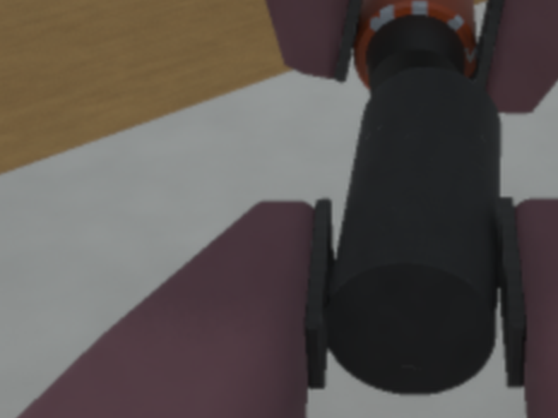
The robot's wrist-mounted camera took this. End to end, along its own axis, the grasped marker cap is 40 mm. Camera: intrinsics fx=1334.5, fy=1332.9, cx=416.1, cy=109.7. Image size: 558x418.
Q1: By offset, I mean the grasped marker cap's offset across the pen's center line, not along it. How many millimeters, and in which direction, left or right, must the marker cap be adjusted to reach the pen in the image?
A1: 2 mm, left

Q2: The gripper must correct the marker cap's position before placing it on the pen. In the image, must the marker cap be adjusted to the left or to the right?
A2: To the left

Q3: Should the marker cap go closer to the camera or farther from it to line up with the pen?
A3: Farther

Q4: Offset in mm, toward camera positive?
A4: 3 mm

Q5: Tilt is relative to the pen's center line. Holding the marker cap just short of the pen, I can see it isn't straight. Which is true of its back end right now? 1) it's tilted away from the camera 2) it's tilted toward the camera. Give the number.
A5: 2

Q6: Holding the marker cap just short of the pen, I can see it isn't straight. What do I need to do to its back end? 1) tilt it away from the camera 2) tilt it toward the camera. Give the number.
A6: 1

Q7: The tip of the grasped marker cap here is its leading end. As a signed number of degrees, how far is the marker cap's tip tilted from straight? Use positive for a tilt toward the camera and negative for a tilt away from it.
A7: -2°

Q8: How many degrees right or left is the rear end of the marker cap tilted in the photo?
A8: 4° left.
